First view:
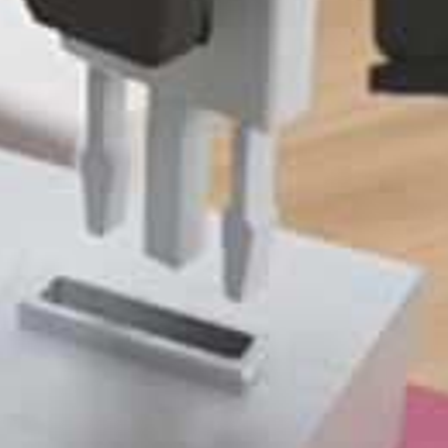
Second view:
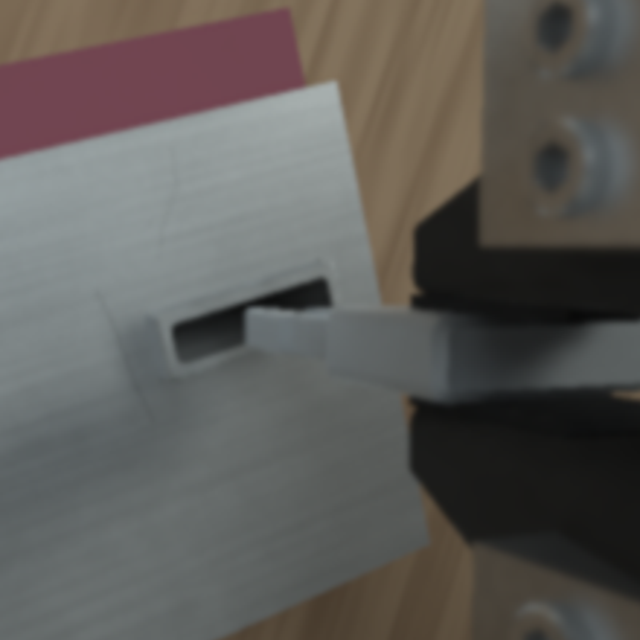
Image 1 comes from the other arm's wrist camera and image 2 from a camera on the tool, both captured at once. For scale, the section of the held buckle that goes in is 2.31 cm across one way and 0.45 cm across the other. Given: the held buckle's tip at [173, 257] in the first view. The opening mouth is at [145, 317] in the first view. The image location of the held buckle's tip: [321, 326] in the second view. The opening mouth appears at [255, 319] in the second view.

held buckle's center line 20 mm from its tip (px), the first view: [178, 91]
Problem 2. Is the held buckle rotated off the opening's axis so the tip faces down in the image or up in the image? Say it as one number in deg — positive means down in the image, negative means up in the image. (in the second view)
-1
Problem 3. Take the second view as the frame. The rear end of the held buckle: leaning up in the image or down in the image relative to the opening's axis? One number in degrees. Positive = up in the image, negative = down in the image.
-1
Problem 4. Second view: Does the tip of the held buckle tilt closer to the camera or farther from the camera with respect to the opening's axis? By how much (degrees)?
farther, 2°
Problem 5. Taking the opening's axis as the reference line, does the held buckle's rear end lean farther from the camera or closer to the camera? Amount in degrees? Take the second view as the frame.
closer, 2°
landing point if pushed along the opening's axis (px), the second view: [278, 321]
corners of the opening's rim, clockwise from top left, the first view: [57, 273], [259, 336], [239, 363], [35, 298]
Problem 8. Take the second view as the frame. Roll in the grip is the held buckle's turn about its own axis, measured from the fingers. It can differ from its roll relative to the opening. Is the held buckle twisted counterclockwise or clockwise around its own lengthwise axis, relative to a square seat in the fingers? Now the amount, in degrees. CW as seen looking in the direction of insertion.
0°
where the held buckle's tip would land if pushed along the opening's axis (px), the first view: [168, 331]
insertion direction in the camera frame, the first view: [0.05, 0.81, 0.59]
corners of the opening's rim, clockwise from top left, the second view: [169, 324], [327, 274], [335, 314], [178, 366]
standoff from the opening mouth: 9.7 mm
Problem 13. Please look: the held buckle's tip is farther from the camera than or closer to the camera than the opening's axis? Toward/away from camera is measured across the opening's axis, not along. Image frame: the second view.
farther
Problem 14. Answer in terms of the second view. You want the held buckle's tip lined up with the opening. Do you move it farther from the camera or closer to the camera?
closer
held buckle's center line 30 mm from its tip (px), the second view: [491, 347]
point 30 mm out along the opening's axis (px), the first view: [159, 77]
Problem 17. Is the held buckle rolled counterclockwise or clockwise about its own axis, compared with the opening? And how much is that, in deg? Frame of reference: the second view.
clockwise, 15°
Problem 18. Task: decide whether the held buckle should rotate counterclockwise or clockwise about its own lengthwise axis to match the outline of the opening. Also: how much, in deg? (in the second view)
counterclockwise, 15°
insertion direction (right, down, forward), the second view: [-0.41, -0.03, 0.91]
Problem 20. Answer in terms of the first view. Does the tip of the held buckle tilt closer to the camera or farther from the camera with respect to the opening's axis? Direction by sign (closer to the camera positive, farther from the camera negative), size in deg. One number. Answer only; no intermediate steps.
1
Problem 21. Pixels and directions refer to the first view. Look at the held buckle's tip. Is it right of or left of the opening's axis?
right
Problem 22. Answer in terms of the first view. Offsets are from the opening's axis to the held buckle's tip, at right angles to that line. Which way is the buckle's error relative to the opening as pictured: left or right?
Right
